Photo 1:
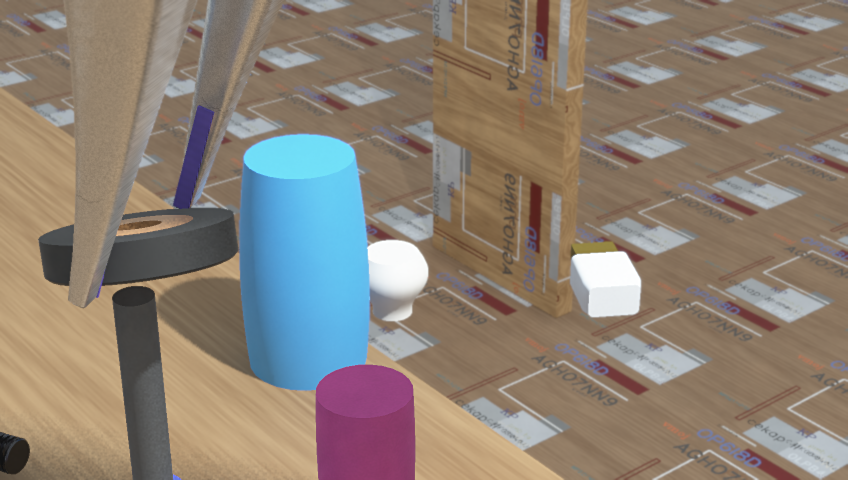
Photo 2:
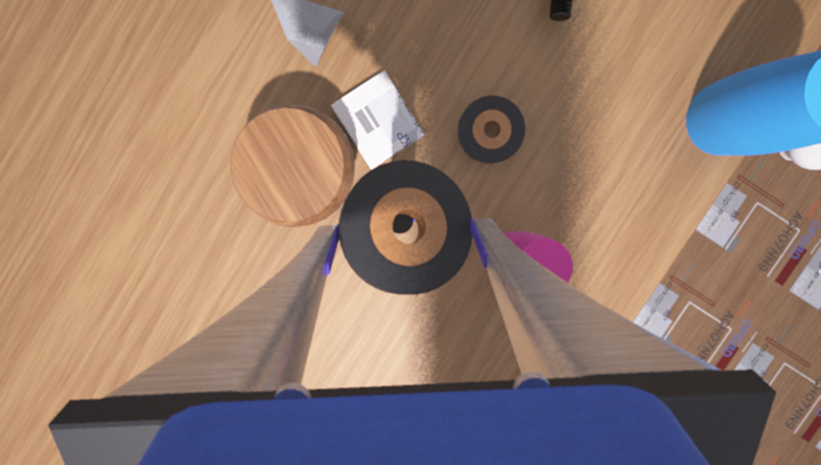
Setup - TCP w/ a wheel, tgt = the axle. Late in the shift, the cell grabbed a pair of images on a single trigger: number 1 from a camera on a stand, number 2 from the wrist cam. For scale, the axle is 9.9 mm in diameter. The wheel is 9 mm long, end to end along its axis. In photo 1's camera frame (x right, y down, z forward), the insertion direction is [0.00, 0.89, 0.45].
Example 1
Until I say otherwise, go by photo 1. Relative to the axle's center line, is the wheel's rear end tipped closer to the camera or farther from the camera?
Farther

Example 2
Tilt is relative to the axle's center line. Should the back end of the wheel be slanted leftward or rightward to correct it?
It should be slanted rightward.

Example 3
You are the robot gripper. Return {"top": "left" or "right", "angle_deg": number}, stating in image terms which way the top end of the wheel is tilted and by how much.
{"top": "left", "angle_deg": 2}

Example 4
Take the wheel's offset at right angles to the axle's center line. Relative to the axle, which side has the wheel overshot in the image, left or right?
Right
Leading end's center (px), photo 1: (142, 265)
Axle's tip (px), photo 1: (133, 296)
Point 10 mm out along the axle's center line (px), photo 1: (129, 258)
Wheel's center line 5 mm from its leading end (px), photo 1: (139, 243)
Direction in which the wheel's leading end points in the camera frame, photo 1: [0.11, 0.98, 0.17]
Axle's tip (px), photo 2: (399, 220)
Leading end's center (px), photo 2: (402, 229)
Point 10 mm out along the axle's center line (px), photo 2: (399, 222)
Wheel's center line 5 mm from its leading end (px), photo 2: (406, 228)
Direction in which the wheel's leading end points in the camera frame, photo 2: [-0.24, 0.13, 0.96]
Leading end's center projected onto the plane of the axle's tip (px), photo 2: (402, 227)
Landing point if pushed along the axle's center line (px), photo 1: (146, 295)
